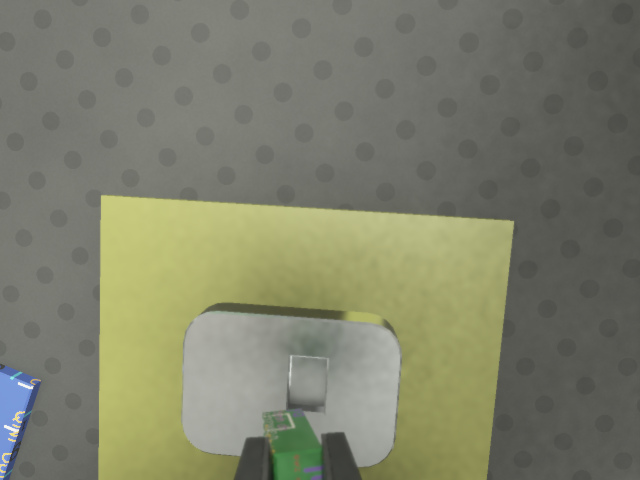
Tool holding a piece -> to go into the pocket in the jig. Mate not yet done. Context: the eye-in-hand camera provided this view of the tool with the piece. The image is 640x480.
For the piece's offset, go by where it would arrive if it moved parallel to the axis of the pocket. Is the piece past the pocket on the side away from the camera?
Yes

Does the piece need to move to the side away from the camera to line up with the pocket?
No

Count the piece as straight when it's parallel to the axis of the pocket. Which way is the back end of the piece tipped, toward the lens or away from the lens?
Toward the lens

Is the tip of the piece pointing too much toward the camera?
No

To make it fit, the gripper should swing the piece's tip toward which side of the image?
Right

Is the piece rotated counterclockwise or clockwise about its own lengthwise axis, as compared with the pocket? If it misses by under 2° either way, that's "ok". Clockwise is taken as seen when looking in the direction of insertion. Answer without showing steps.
counterclockwise

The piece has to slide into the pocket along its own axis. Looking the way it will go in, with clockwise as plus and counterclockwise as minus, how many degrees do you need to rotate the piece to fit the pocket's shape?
+6°
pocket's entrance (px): [307, 385]
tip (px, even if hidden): [283, 441]
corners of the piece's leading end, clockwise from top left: [264, 414], [298, 410], [301, 468], [267, 472]
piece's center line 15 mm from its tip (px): [291, 465]
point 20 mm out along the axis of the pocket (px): [301, 415]
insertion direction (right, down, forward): [0.06, -0.11, 0.99]
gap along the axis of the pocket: 25.2 mm
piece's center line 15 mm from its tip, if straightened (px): [275, 475]
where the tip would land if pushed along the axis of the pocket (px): [293, 398]
